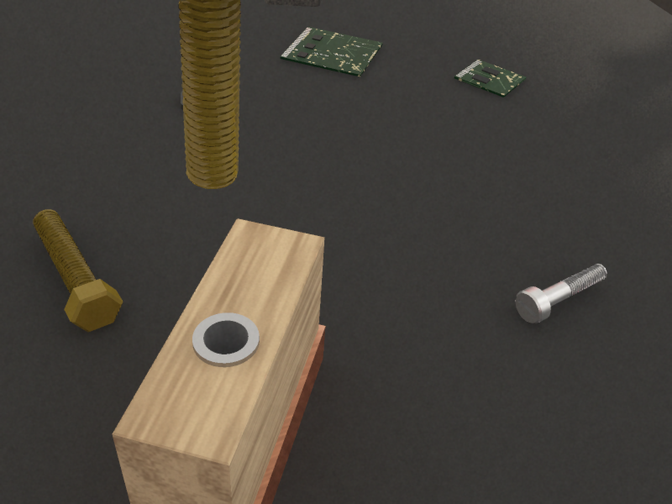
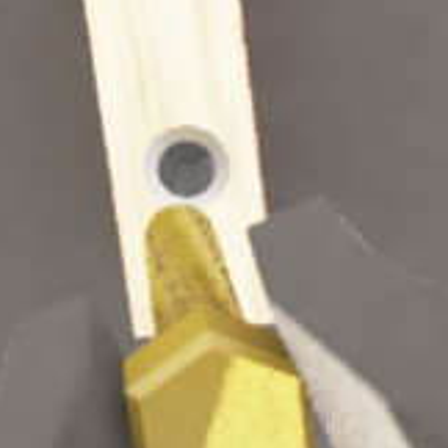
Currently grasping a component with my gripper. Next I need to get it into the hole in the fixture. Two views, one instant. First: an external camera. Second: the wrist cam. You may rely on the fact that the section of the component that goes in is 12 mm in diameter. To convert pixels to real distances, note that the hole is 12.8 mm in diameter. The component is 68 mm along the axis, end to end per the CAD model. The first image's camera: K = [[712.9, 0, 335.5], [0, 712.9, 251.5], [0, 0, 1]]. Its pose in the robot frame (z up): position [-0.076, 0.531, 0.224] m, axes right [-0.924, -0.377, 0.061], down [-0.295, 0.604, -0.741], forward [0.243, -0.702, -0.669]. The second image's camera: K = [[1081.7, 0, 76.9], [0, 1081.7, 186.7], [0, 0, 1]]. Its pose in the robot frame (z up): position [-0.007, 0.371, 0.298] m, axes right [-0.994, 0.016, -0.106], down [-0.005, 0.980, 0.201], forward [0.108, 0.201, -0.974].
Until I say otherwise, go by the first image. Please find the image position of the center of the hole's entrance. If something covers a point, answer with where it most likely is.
[225, 337]
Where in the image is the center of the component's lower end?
[212, 173]
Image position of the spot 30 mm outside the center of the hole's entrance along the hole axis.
[221, 260]
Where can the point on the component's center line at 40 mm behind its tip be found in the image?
[209, 14]
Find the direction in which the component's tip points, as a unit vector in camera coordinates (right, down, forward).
[-0.11, 0.68, 0.72]
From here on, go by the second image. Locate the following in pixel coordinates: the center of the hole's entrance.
[186, 169]
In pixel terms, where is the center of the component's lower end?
[179, 236]
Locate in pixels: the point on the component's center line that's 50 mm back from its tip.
[207, 361]
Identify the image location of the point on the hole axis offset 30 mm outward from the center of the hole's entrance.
[184, 199]
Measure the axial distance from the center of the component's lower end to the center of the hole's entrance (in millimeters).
57.4 mm
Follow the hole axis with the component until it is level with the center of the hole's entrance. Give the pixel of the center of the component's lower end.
[183, 170]
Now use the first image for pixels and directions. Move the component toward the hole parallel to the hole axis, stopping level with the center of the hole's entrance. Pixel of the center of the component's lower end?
[223, 336]
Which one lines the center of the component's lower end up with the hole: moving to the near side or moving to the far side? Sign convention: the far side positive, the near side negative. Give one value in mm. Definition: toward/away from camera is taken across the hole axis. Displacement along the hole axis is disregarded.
-0.1
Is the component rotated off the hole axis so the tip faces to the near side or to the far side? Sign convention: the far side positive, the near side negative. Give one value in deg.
5
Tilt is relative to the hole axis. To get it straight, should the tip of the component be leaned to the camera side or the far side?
Lean it 5° to the camera side.
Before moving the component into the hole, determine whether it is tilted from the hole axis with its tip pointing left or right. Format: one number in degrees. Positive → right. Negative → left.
-2
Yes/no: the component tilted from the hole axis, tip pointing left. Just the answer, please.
Yes
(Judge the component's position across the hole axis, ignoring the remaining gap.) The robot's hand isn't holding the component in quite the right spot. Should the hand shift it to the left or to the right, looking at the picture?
It should shift it to the right.
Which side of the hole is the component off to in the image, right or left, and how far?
Left, 0.7 mm
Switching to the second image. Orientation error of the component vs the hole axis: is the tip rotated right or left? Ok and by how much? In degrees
Left, 5°
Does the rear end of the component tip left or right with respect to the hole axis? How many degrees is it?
Right, 5°
